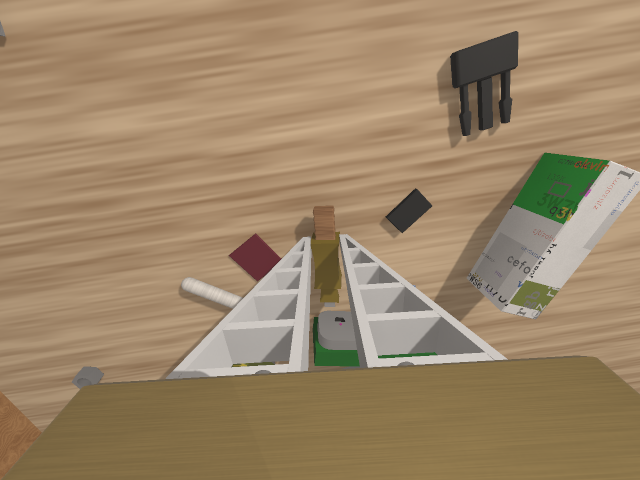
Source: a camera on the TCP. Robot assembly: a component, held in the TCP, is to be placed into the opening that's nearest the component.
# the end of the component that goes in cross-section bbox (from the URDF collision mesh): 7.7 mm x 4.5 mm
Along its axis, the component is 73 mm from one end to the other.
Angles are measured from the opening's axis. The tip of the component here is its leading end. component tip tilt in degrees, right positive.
9
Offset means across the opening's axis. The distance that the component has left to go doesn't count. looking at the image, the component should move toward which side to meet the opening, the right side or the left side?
the right side
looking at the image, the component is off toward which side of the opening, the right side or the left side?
the left side
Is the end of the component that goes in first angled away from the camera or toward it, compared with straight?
away
